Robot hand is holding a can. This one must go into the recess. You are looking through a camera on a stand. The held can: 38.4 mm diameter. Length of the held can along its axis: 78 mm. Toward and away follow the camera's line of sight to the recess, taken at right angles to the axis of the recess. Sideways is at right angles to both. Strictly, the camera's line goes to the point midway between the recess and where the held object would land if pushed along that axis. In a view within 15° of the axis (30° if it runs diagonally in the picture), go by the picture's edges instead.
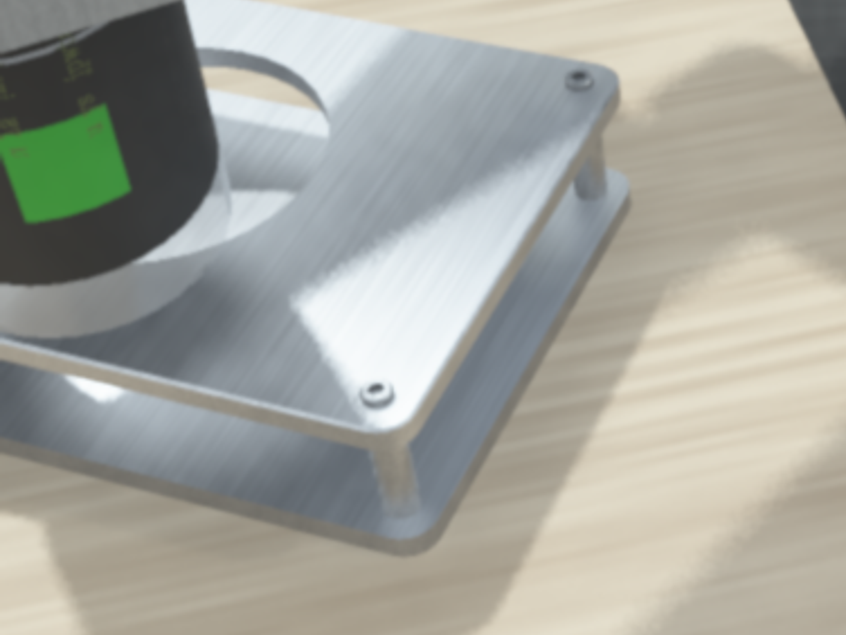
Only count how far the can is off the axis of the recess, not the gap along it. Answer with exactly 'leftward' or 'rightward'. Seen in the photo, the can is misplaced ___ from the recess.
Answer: leftward
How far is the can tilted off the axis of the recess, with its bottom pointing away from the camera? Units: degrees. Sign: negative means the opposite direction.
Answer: 8
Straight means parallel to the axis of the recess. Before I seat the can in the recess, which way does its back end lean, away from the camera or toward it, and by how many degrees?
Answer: Toward the camera, by 8 degrees.
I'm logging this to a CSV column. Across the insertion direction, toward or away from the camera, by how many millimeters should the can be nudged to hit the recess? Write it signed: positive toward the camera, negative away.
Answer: -22.8
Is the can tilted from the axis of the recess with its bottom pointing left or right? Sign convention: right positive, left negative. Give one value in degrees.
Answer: 0
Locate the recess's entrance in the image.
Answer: [158, 148]
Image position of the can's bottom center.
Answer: [82, 230]
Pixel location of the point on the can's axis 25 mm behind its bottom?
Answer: [36, 90]
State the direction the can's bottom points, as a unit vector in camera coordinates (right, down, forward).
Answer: [-0.02, 0.64, 0.77]
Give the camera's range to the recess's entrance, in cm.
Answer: 29.4 cm
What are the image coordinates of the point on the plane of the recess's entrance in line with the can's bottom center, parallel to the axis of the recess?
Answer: [97, 274]
